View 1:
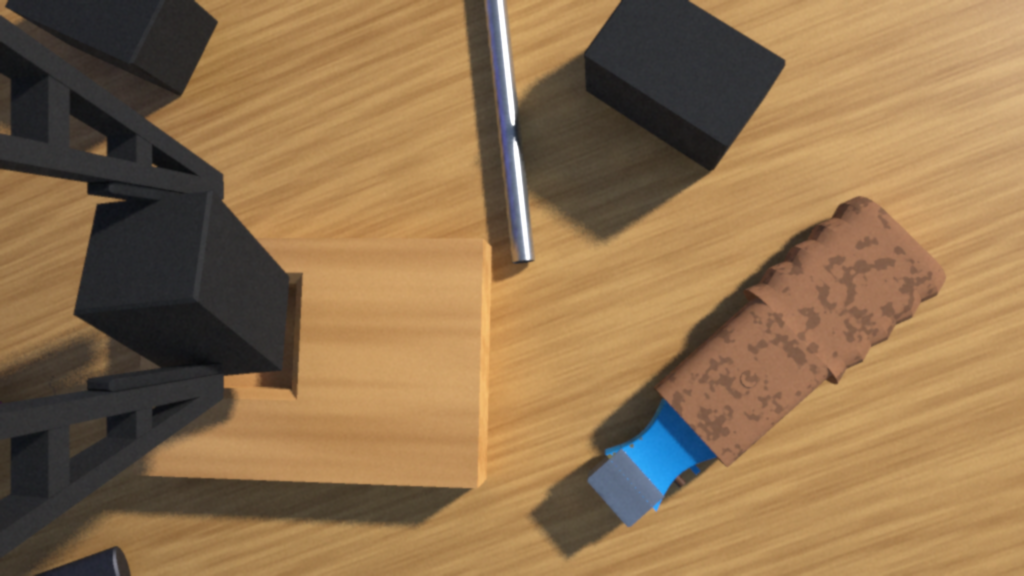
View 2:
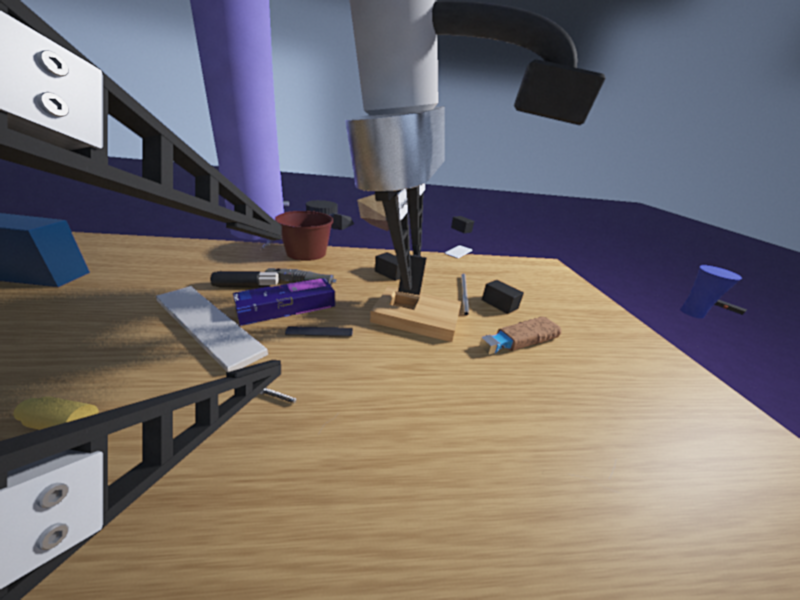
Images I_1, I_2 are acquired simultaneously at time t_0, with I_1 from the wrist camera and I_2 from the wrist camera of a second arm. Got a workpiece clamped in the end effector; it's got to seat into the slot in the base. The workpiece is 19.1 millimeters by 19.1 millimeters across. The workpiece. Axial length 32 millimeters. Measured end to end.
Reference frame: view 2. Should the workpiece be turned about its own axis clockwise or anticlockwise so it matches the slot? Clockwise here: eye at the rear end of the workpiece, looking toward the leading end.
clockwise
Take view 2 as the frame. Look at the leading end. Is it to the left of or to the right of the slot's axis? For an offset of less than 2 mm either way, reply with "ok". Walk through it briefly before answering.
Leading end at (409, 292), slot at (403, 300)
Gap along the axis ≈ 8.5 mm
Pushed straight in, it lands at (408, 300)
Its miss has a component of 4.7 px to the right
Scale that way ≈ 1.13 px/mm
Offset = 4.7 / 1.13 = 4.2 mm
=> right
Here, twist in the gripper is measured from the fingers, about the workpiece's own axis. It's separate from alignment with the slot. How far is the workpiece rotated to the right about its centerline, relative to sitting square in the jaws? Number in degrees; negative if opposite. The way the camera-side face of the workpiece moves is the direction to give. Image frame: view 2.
6
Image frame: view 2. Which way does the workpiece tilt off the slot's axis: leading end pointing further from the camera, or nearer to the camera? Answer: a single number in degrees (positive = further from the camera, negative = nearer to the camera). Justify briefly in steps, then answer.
If it were straight, the workpiece would be seen about 61° from end-on
It's seen about 81° from end-on
Its rear end leans 81 - 61 = 20° further from the camera, so its leading end points nearer to the camera
=> -20
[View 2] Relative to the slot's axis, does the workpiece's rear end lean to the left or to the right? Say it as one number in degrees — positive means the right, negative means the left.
3
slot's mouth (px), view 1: (239, 335)
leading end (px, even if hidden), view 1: (238, 328)
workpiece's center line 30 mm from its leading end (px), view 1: (150, 255)
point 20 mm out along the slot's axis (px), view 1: (184, 331)
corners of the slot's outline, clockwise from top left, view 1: (192, 281), (292, 282), (287, 389), (185, 387)
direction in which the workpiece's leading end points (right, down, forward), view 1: [0.11, 0.42, 0.90]
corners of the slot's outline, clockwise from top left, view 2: (395, 292), (418, 297), (412, 308), (388, 303)
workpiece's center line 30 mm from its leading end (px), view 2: (415, 258)
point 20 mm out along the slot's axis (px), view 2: (406, 280)
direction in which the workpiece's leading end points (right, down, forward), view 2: [-0.17, 0.97, 0.19]
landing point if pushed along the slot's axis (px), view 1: (258, 330)
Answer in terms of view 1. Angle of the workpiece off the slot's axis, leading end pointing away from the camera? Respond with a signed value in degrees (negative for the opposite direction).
-2
